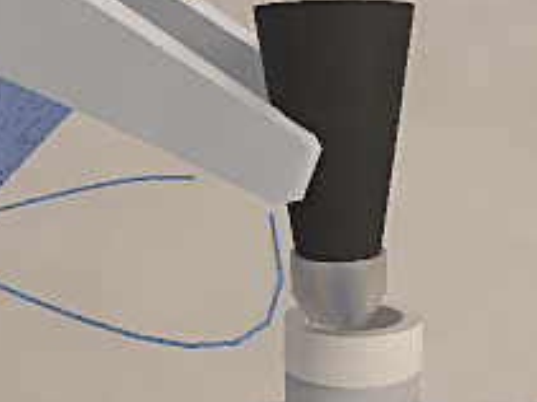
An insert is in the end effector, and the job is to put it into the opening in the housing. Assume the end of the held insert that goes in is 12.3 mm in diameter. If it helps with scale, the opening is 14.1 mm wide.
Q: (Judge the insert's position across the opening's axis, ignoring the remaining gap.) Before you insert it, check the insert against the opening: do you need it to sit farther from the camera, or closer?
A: Farther
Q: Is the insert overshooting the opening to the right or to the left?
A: left
